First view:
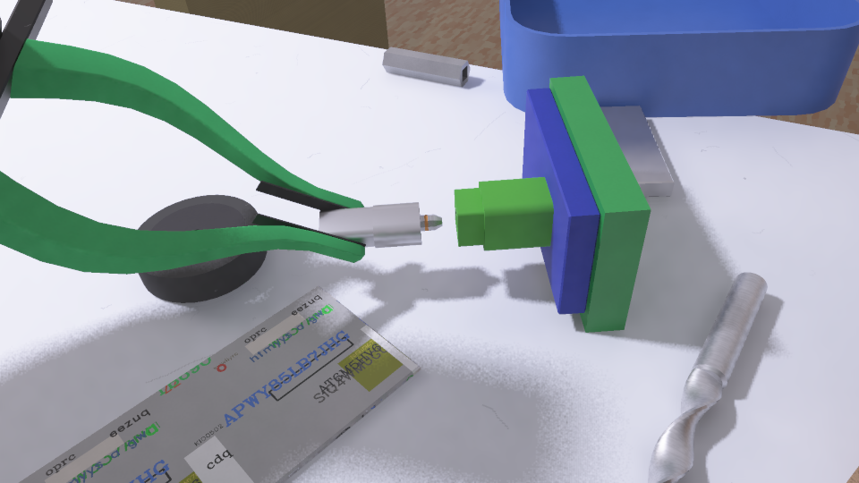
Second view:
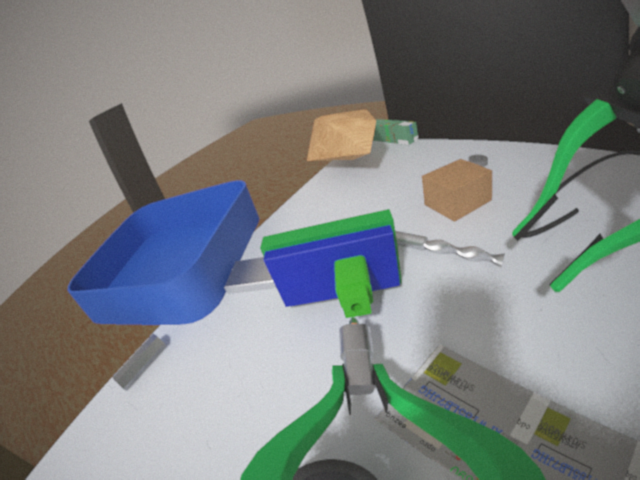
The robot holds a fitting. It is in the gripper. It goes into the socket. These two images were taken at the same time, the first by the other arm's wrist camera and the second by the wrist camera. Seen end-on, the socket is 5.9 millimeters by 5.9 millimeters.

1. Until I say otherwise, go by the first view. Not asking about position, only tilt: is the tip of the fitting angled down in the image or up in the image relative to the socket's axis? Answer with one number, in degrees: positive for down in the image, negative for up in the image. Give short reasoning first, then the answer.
Tip at (442, 221)
30 mm back along its center line: (353, 228)
If it were straight, that would be at (353, 228)
The difference has a component of 0.0 px up in the image
At about 2.96 px/mm, that's 0.0 / 2.96 = 0.0 mm
Its tail end leans asin(0.0 / 30) = 0° that way
Answer: 0

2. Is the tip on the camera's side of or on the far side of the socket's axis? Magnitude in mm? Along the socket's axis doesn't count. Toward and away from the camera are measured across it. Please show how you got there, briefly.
The first view: tip at (442, 221), socket at (456, 218)
The second view: tip at (353, 319), socket at (356, 307)
Let g be the gap along the axis, d the offset away from the first view's camera, and s the offset downward in the first view
s ≈ 0.9 mm
In the first view it looks 4.8 mm out along the axis: 1.0 g + 0.04 d = 4.8
In the second view it looks -2.3 mm across the axis (right is positive): -0.71 d + 0.71 s = -2.3
Solving: g = 4.6 mm, d = 4.1 mm
Answer: far side, 4.1 mm
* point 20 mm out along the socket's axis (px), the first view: (396, 222)
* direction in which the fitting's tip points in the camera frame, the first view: [1.00, -0.07, 0.00]
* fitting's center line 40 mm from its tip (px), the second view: (359, 388)
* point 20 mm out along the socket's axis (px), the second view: (359, 338)
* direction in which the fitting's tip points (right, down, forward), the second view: [0.00, -0.57, 0.82]
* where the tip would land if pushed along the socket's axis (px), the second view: (352, 312)
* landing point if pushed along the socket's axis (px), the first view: (455, 220)
